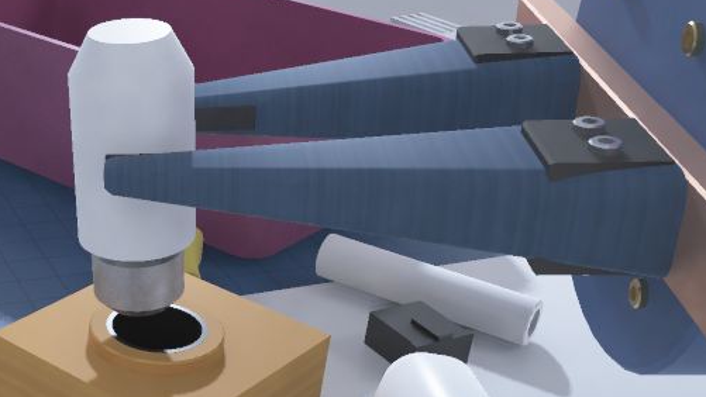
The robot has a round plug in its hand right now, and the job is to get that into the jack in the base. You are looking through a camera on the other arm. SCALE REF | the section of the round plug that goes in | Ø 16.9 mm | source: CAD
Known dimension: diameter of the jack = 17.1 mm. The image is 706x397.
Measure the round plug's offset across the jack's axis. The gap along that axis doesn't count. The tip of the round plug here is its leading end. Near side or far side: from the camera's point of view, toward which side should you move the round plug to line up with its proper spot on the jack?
Near side

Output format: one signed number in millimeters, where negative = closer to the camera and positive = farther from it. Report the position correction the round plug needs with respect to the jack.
-1

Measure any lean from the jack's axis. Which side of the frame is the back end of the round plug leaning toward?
Left

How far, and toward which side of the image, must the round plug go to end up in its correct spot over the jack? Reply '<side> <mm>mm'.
right 4mm

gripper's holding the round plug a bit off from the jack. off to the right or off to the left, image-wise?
to the left

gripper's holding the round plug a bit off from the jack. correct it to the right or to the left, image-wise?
to the right
